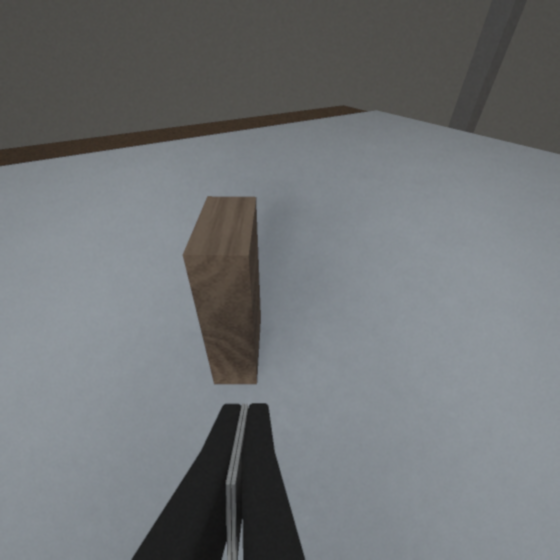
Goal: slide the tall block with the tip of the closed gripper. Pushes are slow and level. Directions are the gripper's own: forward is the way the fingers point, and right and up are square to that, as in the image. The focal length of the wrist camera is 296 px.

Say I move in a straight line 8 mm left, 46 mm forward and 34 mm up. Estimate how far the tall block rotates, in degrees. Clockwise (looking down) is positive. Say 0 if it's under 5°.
0

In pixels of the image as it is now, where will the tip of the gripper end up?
(236, 318)

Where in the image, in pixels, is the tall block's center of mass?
(233, 296)

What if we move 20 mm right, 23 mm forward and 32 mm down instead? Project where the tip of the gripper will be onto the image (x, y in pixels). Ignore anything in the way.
(293, 469)

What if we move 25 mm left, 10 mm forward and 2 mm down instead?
(187, 423)
